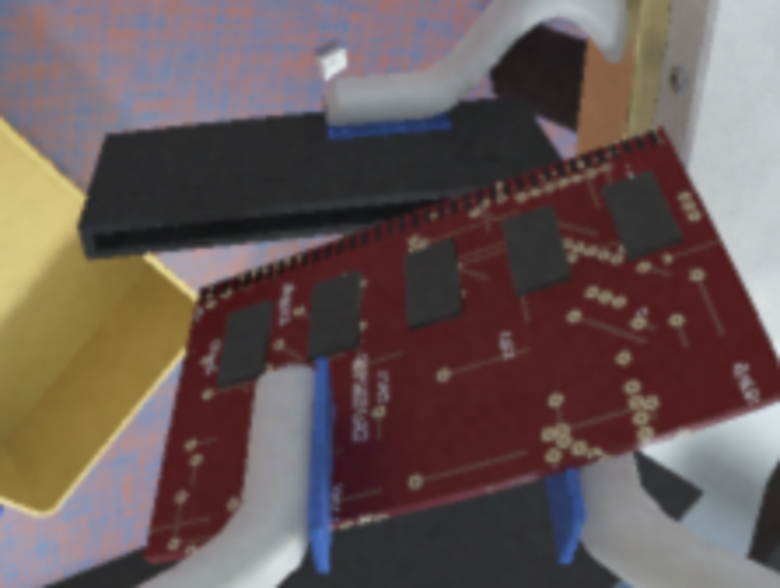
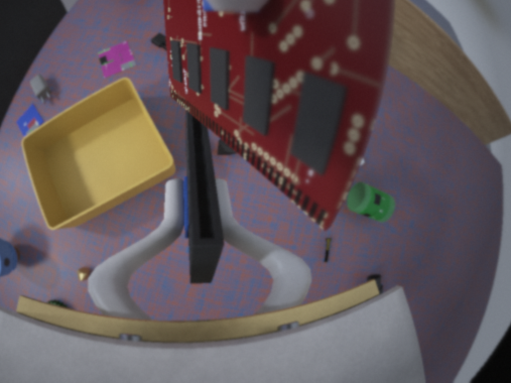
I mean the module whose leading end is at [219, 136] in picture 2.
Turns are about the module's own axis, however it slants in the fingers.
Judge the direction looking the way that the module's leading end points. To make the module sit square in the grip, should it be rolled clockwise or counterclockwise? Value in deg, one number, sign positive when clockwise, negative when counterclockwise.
+23
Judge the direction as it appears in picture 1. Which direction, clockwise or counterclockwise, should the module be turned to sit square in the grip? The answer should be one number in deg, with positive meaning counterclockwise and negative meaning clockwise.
-23
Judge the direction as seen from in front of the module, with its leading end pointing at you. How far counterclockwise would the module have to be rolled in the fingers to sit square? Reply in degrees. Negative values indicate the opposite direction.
+23
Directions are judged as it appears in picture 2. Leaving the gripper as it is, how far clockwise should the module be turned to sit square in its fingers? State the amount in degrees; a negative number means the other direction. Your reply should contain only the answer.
+23
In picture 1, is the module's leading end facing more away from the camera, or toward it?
Away
